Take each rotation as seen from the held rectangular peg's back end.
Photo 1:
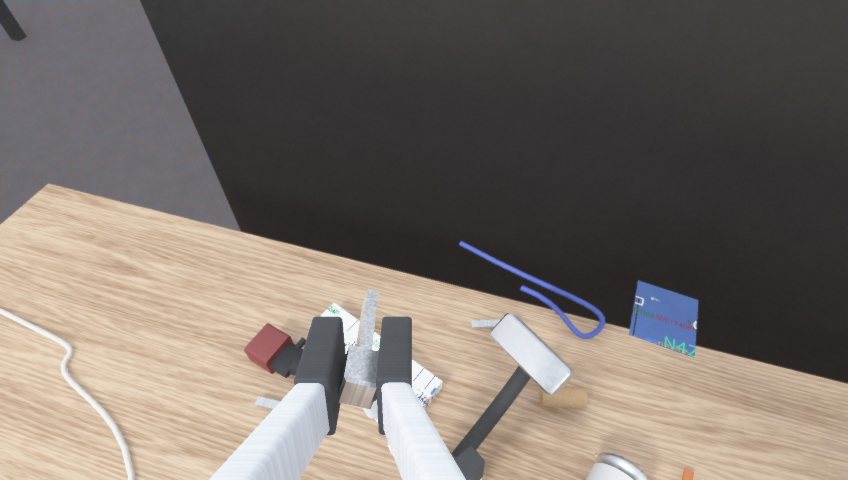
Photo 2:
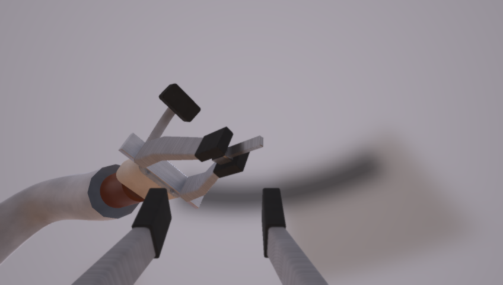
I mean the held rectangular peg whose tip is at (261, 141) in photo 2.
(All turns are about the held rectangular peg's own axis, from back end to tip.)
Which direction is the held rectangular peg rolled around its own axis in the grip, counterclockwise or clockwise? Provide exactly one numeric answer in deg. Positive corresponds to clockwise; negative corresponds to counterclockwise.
18
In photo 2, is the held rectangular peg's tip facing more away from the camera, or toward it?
Toward
